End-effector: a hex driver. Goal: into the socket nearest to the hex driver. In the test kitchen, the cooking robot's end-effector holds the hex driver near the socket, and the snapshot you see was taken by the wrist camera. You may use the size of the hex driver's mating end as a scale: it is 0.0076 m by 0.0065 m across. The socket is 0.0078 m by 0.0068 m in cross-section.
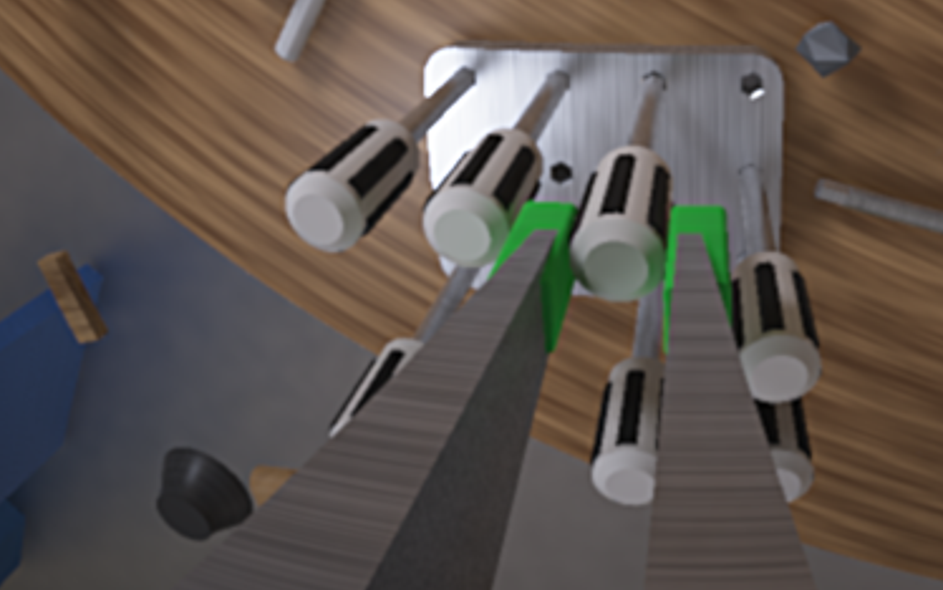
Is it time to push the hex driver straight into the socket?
Yes. It's lined up and straight, so slide it straight in.
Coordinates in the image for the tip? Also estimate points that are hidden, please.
[653, 85]
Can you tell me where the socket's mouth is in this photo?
[654, 84]
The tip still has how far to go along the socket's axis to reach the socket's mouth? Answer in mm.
Can't tell exactly from this far: roughly 0 to 20 mm. A closer look would help.
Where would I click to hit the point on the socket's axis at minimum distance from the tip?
[653, 85]
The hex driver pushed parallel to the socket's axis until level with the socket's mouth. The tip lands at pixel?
[654, 84]
